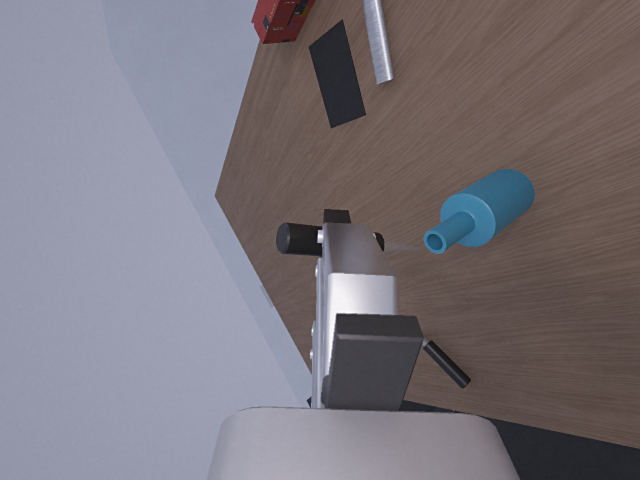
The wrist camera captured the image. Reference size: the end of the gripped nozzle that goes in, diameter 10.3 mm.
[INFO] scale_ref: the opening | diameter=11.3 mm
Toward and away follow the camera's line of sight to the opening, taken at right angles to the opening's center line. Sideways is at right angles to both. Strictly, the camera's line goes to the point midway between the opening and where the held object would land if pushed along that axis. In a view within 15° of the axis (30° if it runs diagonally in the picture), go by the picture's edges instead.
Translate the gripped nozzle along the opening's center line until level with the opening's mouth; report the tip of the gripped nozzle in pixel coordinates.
[429, 241]
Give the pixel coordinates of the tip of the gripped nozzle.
[418, 249]
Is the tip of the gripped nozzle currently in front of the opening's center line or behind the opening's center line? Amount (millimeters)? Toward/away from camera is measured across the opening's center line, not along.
behind, 2.8 mm
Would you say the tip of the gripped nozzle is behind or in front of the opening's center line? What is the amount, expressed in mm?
behind, 2.8 mm
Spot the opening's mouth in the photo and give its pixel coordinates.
[434, 242]
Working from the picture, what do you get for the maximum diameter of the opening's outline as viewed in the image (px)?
18 px
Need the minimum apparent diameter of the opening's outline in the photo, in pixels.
14 px
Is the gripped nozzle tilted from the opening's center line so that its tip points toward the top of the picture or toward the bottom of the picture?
down
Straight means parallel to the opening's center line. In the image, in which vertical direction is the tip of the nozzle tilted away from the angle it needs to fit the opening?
Down
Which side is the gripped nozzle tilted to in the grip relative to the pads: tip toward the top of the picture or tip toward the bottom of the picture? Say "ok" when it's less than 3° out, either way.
down
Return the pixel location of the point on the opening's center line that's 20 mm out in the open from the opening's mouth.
[415, 255]
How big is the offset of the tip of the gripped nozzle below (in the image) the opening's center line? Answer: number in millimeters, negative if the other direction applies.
-1.9
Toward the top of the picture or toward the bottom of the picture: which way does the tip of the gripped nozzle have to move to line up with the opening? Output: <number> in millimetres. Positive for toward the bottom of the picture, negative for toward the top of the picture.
1.9
